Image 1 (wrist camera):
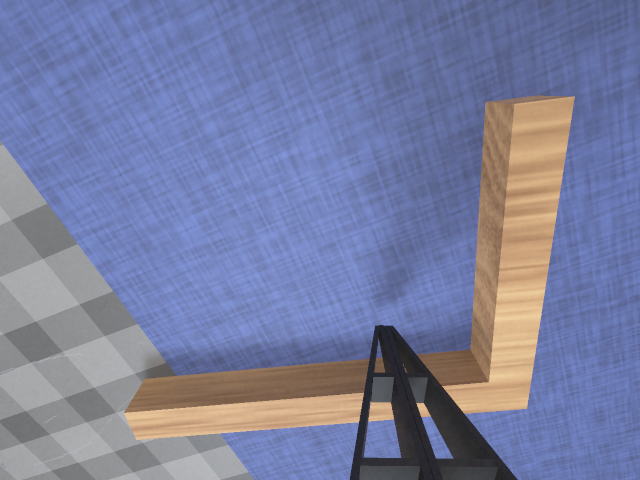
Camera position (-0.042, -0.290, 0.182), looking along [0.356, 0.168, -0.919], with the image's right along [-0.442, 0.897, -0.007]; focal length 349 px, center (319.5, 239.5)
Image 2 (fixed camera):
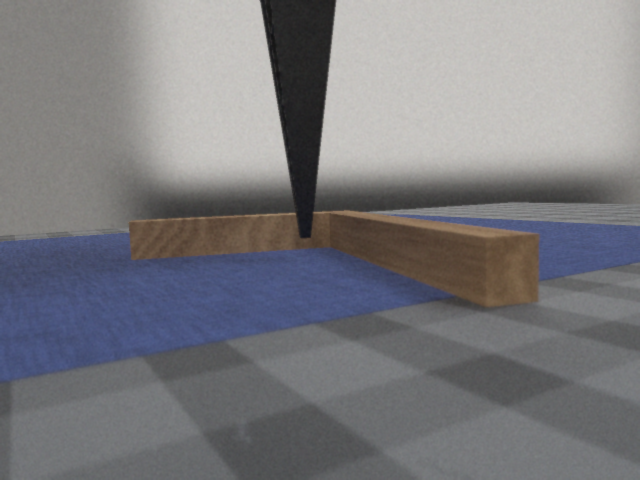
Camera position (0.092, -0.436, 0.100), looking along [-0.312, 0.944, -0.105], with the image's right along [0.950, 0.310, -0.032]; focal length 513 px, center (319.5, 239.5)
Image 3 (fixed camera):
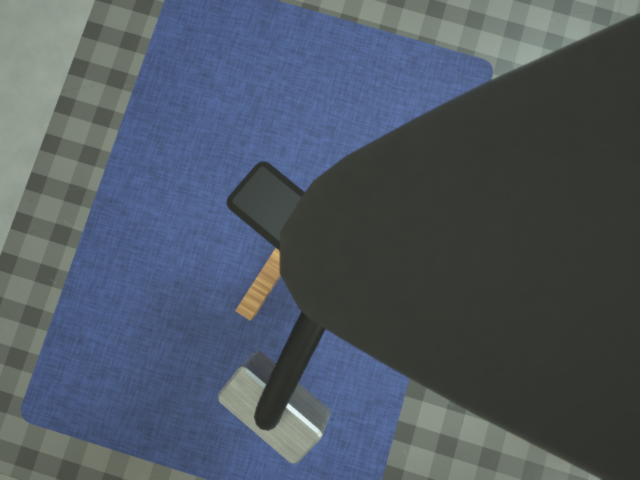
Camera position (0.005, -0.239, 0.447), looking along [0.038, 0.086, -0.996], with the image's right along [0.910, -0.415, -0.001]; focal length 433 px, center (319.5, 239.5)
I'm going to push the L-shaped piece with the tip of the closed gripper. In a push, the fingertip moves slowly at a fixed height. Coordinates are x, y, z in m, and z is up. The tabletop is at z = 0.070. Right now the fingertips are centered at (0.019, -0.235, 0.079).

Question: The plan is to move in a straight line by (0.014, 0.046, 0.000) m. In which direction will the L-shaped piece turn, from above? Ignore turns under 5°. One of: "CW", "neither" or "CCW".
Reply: CW

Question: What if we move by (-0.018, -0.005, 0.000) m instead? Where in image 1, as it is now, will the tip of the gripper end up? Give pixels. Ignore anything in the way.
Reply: (396, 285)

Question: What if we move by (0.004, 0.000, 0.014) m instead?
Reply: (383, 365)

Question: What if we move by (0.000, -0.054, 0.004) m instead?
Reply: (241, 276)

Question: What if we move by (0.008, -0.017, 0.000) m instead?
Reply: (330, 327)

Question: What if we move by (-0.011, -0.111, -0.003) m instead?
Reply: (82, 161)

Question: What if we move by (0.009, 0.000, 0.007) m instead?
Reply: (373, 362)
